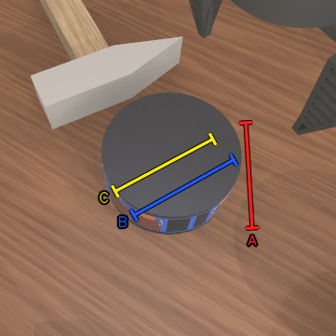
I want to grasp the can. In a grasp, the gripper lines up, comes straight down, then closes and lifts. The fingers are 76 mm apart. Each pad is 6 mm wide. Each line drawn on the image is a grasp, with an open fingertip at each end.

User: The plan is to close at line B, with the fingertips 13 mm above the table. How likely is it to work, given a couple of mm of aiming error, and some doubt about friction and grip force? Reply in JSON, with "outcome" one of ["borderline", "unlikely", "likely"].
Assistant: {"outcome": "unlikely"}
